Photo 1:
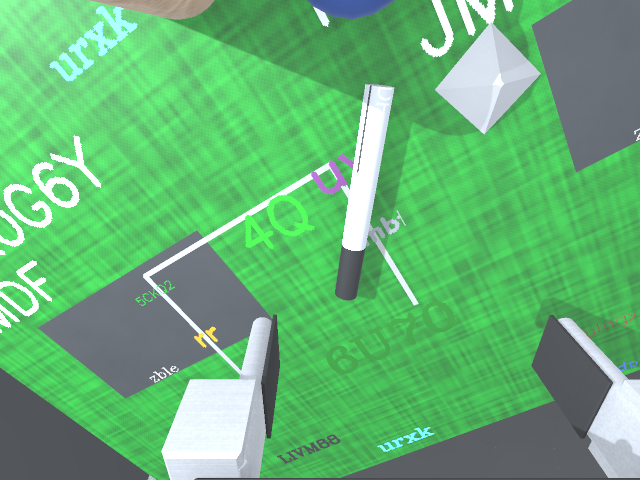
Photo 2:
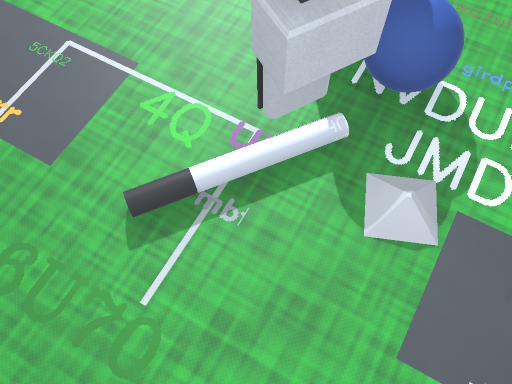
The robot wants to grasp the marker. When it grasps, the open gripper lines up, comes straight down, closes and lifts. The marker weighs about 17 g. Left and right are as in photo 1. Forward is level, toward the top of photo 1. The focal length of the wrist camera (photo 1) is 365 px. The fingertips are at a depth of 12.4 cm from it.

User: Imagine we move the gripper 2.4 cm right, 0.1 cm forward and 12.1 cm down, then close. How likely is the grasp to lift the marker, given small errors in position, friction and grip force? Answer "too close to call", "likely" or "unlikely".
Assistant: too close to call

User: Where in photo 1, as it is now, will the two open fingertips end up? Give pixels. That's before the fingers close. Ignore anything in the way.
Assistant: (335, 205) and (475, 206)

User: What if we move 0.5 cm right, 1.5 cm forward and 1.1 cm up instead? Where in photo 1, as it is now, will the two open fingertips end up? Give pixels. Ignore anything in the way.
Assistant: (288, 327) and (590, 327)

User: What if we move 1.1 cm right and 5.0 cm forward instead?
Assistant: (307, 201) and (627, 202)

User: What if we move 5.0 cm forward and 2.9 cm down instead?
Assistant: (279, 172) and (534, 172)

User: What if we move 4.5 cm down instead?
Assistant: (288, 270) and (485, 270)

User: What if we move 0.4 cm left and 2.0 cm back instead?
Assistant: (270, 383) and (513, 383)

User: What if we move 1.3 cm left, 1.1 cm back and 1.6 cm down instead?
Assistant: (249, 334) and (476, 334)

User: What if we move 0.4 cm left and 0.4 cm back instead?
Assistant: (268, 348) and (525, 349)
